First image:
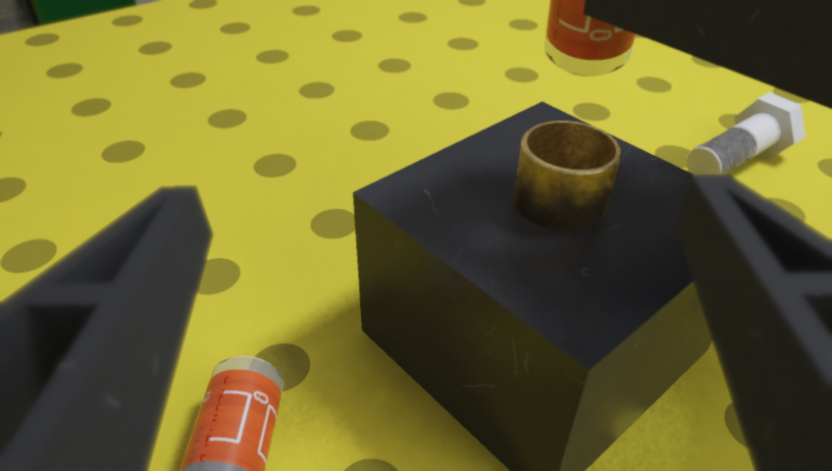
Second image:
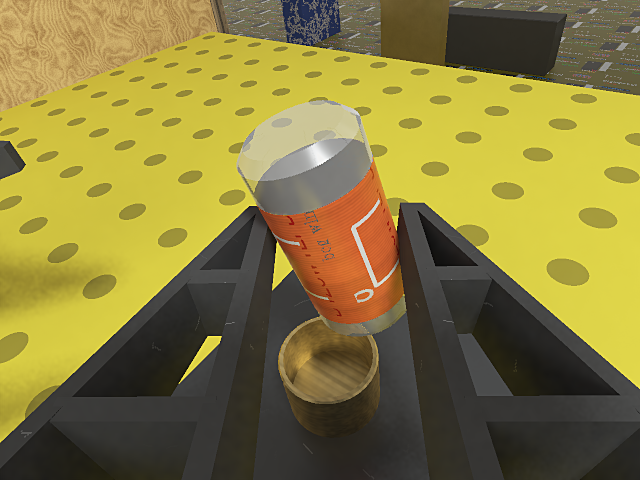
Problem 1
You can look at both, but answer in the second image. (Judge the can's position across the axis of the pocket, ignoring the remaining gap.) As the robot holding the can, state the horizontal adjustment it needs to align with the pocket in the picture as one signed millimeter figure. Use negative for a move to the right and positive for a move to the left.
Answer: +10 mm
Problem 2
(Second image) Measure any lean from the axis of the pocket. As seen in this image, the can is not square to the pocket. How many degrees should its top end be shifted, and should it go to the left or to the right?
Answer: 13 degrees, to the right
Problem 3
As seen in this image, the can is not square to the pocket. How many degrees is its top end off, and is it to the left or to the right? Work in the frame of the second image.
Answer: 13 degrees, to the left
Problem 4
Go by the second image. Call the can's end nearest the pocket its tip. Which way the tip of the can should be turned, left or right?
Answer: It should be turned to the left.
